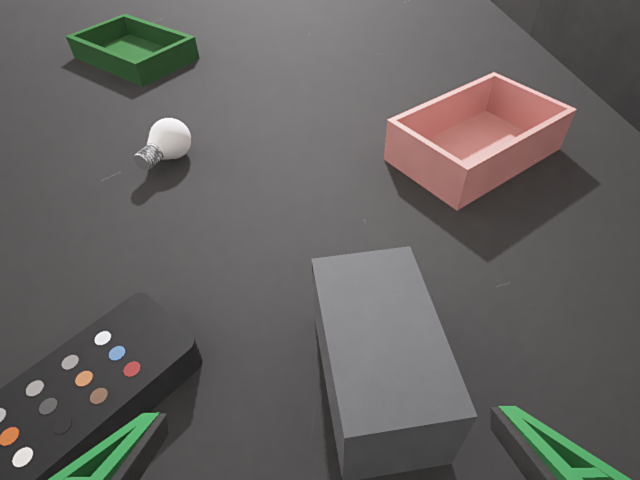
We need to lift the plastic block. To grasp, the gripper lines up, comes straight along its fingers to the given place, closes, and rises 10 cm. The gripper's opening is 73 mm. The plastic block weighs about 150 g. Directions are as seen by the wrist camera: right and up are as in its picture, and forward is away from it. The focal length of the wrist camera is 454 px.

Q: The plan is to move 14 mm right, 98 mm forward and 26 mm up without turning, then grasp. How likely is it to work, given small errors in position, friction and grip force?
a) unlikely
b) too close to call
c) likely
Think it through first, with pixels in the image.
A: Open fingertips: [273, 276] and [437, 272]
Their height above the table: 42 mm
Way in: clear.
The fingers overlap it by 10 mm from their tips.
Width at the pads: 47 mm
Once gripped, the pads press on it about 15° from head-on.
Weight: about 150 g
Center of mass: [378, 356]
The pads can hold that.
Answer: c
